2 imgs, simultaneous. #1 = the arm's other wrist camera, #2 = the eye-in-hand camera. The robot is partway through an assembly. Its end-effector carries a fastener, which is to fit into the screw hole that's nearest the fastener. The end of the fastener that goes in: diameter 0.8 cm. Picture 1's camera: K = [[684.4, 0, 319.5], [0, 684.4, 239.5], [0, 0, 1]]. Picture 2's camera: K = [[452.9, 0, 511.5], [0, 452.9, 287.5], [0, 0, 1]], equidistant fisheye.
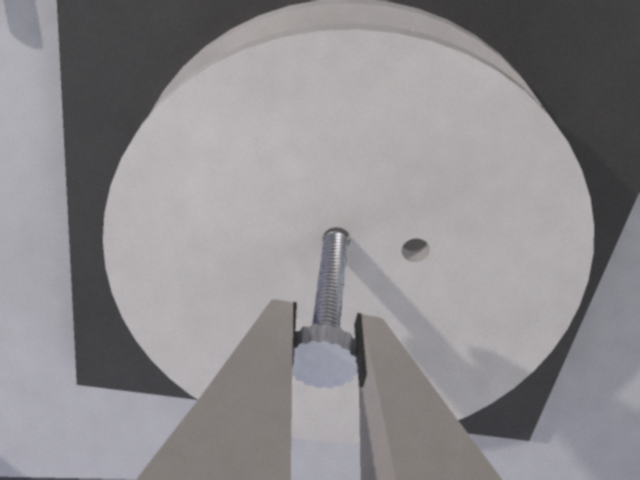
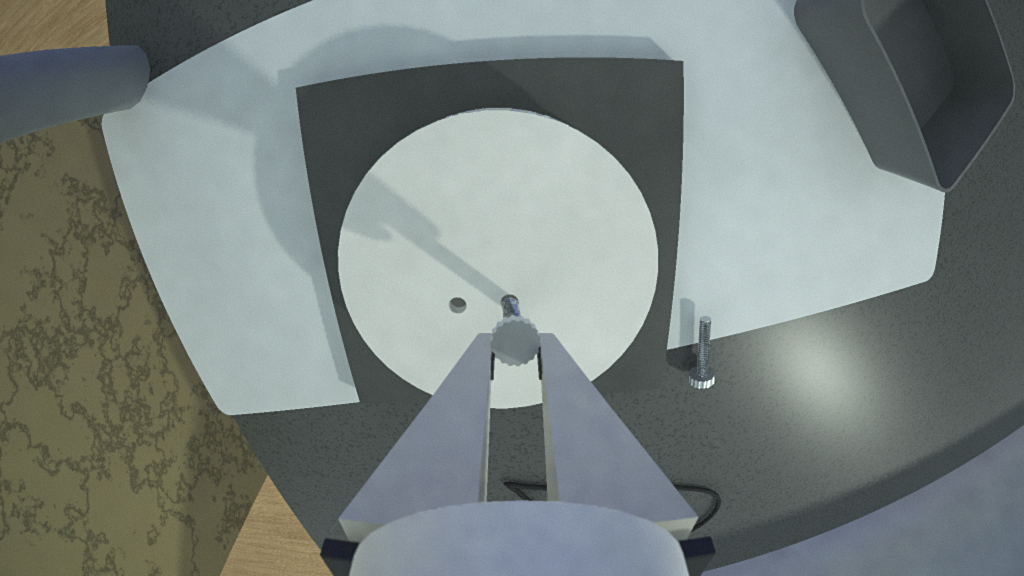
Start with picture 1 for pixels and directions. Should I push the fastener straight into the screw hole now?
Not yet. Swing the fastener's rear end 4° to the right and 9° nearer to the camera, pivoting on its tip. Shift the fastener 0.6 mm further from the camera. Then slide it straight in.
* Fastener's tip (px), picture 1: (335, 240)
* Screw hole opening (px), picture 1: (336, 239)
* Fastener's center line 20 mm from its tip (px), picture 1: (330, 284)
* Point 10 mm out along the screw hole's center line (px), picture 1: (336, 256)
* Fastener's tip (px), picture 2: (510, 305)
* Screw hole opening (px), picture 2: (509, 302)
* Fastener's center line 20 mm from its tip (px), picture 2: (512, 318)
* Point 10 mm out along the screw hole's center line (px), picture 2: (509, 312)
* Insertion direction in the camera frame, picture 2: [-0.01, -0.42, 0.91]
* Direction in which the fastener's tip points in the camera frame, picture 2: [-0.04, -0.26, 0.97]
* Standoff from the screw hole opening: 1.6 mm
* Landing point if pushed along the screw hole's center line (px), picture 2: (510, 303)
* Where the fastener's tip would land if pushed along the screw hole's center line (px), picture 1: (335, 237)
